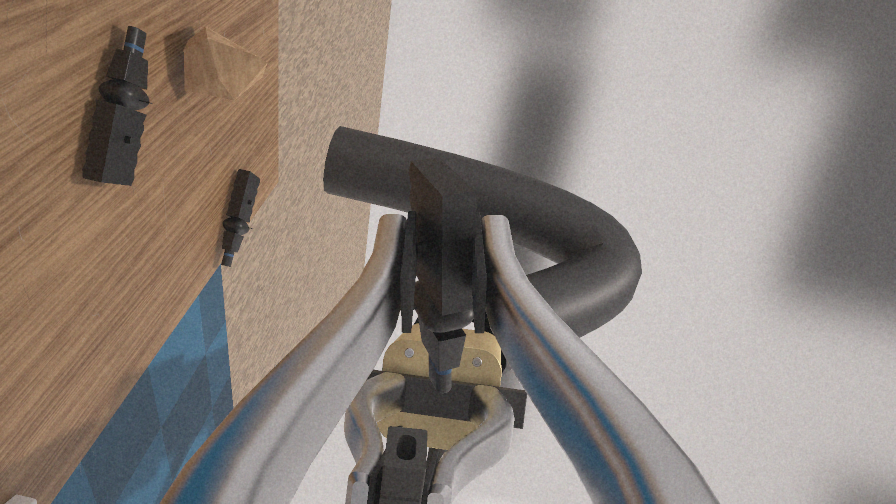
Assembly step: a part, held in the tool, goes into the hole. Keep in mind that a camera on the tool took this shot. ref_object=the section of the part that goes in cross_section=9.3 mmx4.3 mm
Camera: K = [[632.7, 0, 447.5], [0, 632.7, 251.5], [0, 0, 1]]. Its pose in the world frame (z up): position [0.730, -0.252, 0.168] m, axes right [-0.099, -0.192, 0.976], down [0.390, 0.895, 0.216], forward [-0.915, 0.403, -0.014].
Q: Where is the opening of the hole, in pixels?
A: [406, 447]
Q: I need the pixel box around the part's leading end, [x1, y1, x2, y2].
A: [429, 371, 450, 393]
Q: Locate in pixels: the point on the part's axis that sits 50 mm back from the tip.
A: [440, 214]
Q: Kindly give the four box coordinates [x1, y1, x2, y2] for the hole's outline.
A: [396, 434, 416, 460]
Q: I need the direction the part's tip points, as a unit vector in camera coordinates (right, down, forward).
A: [-0.01, 0.87, 0.49]
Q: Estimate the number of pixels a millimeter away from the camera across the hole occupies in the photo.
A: 2.4
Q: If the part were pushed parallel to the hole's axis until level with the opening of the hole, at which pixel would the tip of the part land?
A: [428, 458]
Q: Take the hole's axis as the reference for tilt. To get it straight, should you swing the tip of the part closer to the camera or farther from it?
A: closer
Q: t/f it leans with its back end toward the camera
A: true
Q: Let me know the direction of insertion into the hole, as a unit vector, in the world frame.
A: [0.00, 1.00, 0.06]
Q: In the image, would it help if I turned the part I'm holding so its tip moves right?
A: No
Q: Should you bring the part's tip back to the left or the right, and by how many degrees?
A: The left, 7°
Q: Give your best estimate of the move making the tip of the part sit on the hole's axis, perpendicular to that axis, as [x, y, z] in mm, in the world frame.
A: [-2.9, 0.4, -6.8]
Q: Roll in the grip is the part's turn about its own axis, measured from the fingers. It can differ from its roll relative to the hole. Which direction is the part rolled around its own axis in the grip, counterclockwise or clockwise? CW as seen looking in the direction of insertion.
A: counterclockwise
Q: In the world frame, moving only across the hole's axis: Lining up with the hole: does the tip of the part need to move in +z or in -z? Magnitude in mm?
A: -z, 6.8 mm
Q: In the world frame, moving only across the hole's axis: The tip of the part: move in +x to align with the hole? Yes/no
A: no
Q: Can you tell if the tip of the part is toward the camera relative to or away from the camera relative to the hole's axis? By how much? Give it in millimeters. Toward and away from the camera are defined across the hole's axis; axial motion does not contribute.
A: toward, 3.2 mm
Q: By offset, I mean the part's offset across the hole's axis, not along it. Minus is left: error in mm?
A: 6.6 mm
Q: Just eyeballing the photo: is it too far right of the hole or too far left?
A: It's too far right.
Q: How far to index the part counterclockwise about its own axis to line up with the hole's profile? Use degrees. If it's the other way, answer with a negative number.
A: -21
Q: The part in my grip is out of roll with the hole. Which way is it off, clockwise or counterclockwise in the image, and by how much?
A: Counterclockwise, by 21°.
